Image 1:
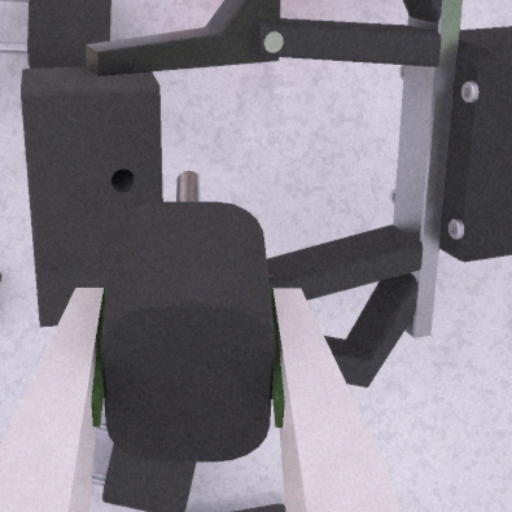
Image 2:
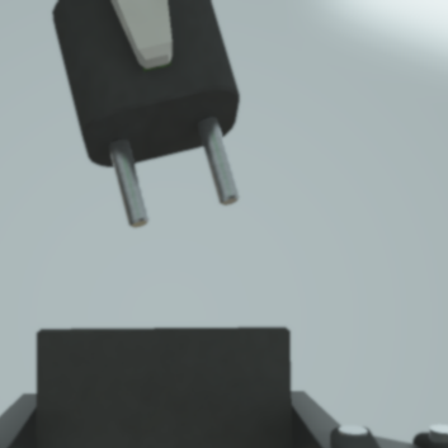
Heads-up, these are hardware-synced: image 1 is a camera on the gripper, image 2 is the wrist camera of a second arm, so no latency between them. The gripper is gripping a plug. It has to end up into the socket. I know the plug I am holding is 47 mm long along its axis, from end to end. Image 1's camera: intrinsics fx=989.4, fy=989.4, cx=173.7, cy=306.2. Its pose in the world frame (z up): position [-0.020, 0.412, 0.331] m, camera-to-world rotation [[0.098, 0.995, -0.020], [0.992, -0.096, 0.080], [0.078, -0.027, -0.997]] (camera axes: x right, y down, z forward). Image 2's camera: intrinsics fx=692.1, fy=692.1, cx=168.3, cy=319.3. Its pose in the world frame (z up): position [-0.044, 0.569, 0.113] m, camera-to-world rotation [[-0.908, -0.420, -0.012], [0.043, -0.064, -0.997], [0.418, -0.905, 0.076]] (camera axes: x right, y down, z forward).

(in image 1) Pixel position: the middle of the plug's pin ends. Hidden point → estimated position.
(188, 223)

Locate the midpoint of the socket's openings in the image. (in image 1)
(125, 223)

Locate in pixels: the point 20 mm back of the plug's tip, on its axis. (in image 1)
(188, 285)

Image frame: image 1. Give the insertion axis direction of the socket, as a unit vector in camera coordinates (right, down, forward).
[-0.13, -0.40, 0.91]

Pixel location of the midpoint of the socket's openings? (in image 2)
(150, 329)

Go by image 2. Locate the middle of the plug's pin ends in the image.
(184, 213)

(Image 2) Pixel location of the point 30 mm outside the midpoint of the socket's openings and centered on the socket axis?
(149, 191)

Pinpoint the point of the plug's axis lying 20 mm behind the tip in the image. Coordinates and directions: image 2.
(160, 124)

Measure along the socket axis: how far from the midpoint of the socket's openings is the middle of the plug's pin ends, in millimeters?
23.1 mm

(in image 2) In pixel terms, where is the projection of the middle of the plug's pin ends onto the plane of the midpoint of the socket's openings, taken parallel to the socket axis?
(186, 326)

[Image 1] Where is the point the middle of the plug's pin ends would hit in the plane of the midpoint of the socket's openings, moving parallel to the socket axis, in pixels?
(173, 188)

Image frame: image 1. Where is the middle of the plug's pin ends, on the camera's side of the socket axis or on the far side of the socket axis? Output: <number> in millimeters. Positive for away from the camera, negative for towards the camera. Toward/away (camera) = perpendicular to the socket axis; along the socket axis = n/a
-4.2

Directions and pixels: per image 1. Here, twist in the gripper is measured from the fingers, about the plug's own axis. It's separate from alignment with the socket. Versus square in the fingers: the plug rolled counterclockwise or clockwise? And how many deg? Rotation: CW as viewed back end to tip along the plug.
0°

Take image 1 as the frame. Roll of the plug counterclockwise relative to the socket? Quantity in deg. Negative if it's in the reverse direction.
0

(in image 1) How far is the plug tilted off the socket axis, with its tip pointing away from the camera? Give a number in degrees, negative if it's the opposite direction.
-11

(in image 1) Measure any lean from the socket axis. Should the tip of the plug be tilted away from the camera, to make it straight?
Yes

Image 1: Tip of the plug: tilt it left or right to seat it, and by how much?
Left by 12°

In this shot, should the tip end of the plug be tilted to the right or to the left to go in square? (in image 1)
It should be tilted to the left.
